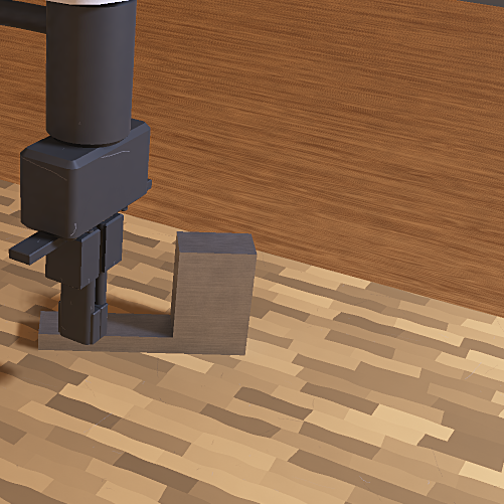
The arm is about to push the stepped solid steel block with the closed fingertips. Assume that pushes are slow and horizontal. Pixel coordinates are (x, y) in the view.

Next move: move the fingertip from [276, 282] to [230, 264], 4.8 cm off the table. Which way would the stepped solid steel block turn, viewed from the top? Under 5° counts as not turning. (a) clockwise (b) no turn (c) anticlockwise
c
